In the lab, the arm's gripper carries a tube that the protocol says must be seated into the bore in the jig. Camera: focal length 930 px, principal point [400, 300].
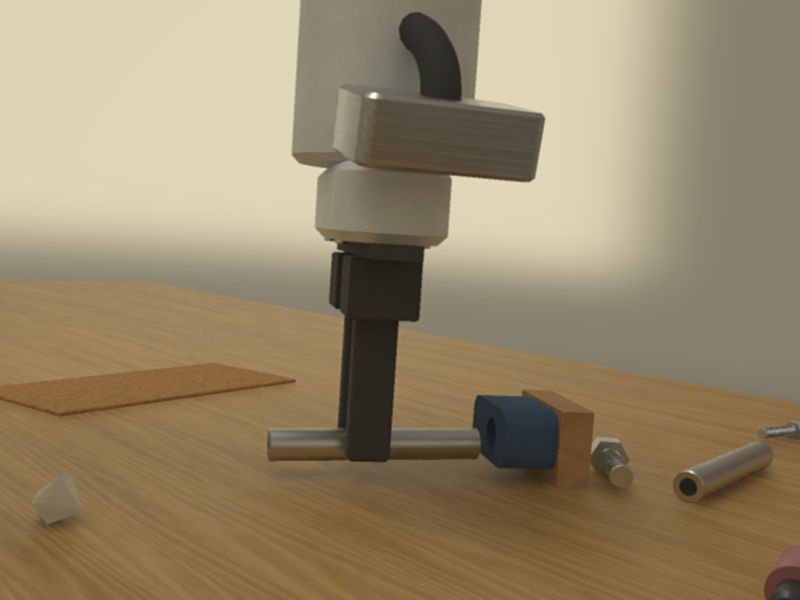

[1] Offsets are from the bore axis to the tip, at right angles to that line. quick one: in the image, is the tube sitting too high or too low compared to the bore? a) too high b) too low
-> b
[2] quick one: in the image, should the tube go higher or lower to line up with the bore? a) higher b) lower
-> a
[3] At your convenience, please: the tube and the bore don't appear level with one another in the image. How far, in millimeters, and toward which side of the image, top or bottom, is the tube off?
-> Toward the bottom, 5 mm
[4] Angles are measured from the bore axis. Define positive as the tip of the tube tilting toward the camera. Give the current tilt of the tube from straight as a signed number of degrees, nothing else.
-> -2
